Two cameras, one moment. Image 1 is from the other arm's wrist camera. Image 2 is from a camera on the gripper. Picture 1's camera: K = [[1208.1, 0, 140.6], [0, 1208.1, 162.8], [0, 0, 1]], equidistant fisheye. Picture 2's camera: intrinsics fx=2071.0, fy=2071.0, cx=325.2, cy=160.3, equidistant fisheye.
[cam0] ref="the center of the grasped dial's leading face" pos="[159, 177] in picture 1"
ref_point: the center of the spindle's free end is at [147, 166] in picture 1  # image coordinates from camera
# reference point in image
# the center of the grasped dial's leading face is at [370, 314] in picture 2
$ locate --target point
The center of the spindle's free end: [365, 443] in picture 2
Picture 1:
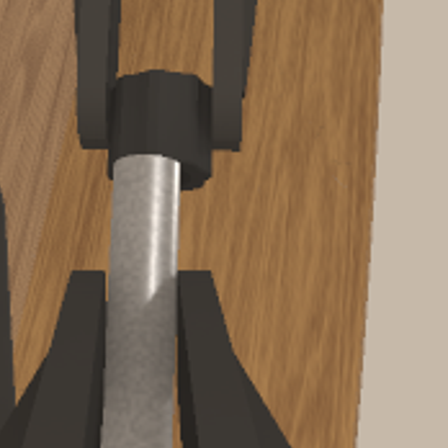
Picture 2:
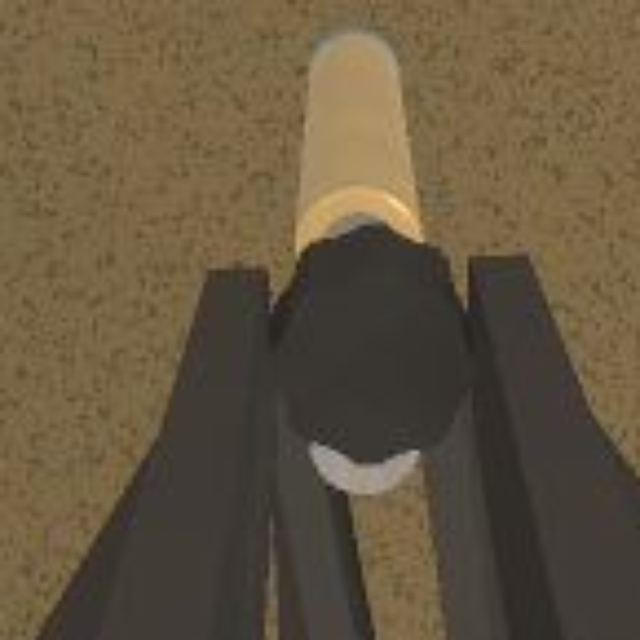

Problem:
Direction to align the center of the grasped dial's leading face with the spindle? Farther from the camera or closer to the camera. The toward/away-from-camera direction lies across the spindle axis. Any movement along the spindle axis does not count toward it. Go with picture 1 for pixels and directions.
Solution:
Closer
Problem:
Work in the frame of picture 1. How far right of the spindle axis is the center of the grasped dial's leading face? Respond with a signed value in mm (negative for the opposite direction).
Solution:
1.7
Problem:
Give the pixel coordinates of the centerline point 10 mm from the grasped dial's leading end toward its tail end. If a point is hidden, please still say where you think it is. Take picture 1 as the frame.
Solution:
[161, 113]
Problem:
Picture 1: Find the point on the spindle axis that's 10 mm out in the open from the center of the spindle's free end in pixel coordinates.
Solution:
[149, 97]
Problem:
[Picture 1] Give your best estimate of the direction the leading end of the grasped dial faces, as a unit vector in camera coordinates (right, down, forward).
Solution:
[-0.04, 0.94, -0.34]
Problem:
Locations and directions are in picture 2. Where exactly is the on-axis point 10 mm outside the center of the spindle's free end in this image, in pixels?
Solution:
[366, 488]
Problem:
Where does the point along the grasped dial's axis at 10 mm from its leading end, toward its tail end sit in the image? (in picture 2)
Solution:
[372, 353]
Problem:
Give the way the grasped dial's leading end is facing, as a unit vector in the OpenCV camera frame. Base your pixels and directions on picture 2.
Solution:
[0.01, -0.22, 0.98]
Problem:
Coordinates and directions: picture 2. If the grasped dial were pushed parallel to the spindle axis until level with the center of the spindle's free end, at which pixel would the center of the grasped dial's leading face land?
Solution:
[370, 304]
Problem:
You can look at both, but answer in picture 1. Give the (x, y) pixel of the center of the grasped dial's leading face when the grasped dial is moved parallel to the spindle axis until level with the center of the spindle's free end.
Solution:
[158, 194]
